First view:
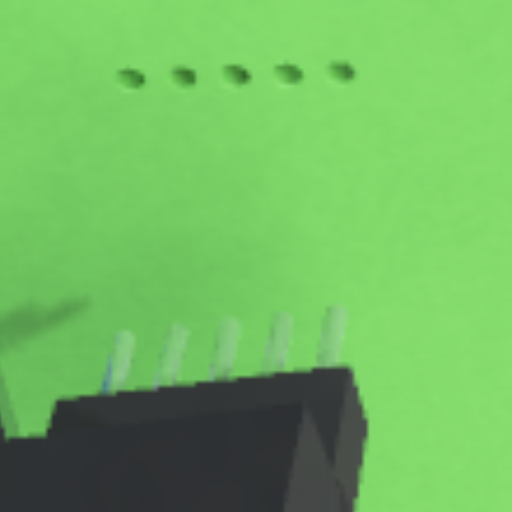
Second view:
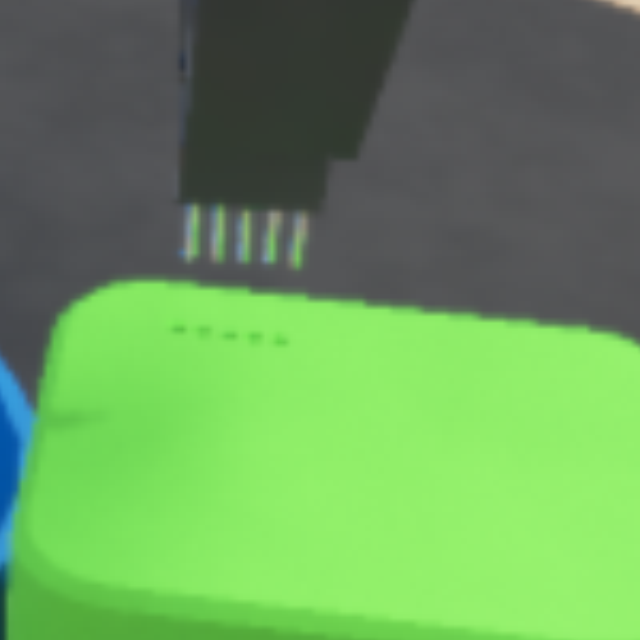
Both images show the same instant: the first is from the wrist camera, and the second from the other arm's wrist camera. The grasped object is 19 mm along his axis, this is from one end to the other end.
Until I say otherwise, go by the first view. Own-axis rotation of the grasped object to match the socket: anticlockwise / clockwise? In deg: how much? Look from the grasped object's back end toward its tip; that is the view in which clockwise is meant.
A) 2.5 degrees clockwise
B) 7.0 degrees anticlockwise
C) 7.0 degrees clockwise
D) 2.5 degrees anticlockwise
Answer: C
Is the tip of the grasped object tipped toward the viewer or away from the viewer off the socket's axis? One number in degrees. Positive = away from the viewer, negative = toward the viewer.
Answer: 7.8
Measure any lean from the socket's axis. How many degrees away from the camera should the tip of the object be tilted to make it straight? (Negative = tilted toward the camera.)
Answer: -7.8°
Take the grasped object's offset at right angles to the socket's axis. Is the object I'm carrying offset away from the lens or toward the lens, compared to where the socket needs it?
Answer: It's offset away from the lens.
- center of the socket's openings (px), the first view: (234, 77)
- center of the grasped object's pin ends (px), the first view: (229, 325)
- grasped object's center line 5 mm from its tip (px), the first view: (215, 394)
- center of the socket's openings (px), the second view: (228, 333)
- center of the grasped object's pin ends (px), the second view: (241, 259)
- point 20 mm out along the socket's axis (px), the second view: (245, 164)
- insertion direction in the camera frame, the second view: [-0.04, 0.79, 0.61]
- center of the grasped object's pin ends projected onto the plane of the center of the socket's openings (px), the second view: (231, 360)
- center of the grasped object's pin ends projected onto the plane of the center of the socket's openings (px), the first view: (260, 145)
